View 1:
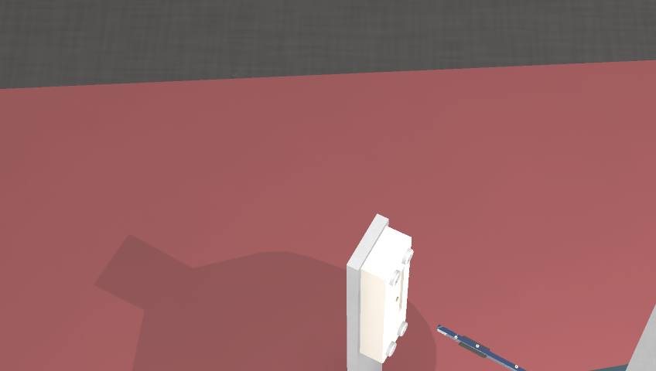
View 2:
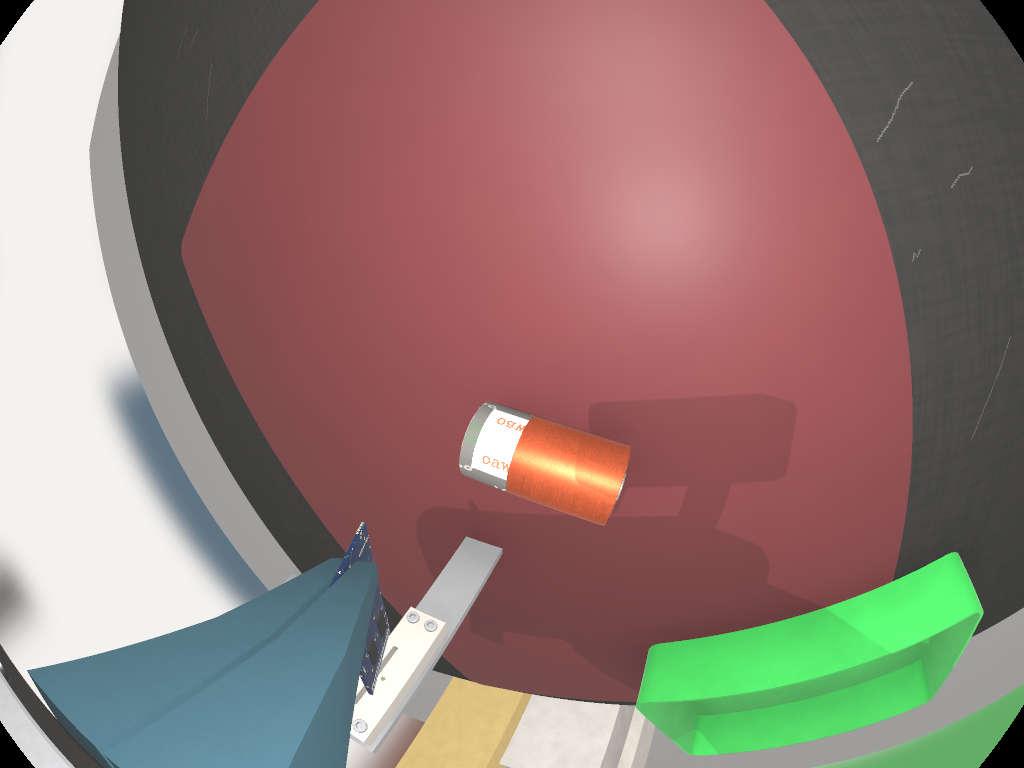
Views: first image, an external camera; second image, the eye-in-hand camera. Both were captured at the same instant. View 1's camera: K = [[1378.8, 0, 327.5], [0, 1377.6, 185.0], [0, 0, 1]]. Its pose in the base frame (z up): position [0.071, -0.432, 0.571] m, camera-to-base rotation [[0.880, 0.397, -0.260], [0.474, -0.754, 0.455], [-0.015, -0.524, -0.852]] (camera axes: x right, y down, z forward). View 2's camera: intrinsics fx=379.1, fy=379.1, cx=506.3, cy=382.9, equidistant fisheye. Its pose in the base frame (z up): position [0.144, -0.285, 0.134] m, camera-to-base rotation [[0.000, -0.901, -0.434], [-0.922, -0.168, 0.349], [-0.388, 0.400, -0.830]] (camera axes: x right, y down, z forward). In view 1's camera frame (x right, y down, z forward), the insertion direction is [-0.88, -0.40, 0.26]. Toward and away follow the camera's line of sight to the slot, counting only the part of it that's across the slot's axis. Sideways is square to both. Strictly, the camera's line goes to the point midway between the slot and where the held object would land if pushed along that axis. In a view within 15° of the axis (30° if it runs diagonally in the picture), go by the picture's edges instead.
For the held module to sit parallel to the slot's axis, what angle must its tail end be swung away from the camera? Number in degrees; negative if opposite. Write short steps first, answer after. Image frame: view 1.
If it were straight, the held module would be seen about 82° from end-on
It's seen about 90° from end-on
Its tail end leans 90 - 82 = 8° away from the camera, so its tip points toward the camera
Answer: -8
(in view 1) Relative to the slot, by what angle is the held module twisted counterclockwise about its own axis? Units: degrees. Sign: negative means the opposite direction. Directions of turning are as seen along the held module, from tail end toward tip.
23
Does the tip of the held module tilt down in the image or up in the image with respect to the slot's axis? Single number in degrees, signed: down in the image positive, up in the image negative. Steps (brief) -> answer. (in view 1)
Tip at (437, 327)
30 mm back along its center line: (509, 365)
If it were straight, that would be at (510, 361)
The difference has a component of 4.0 px down in the image
At about 2.7 px/mm, that's 4.0 / 2.7 = 1.5 mm
Its tail end leans asin(1.5 / 30) = 3° that way, so its tip points up in the image
Answer: -3
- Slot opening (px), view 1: (401, 290)
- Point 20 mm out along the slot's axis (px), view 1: (449, 312)
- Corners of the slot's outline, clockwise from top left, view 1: (404, 266), (401, 308), (398, 313), (401, 271)
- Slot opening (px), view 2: (375, 674)
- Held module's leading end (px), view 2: (380, 660)
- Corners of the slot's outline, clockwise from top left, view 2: (393, 645), (398, 648), (356, 704), (351, 701)
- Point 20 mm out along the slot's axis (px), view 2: (362, 657)
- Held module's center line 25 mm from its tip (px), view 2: (368, 626)
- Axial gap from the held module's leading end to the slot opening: 18.3 mm
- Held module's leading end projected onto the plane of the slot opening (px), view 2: (390, 676)
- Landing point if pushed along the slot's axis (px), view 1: (394, 307)
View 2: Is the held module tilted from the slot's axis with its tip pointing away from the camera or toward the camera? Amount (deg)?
4 degrees toward
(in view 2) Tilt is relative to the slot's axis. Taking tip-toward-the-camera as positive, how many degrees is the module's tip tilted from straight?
4 degrees
